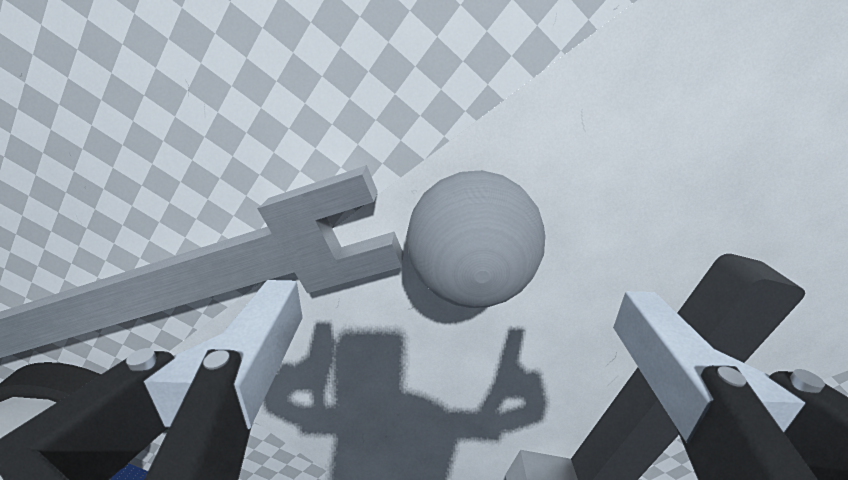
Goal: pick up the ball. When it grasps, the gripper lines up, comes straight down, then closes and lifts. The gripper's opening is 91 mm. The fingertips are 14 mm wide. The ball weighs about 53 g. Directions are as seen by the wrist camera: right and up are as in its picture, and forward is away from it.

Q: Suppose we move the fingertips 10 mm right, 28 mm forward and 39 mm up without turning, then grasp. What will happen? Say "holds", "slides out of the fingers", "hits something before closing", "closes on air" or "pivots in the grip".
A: slides out of the fingers

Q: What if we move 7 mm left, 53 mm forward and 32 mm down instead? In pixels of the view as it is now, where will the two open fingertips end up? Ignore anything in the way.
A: (325, 355) and (537, 362)

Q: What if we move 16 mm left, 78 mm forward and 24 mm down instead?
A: (319, 322) and (503, 328)

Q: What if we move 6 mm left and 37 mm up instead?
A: (277, 171) and (597, 180)
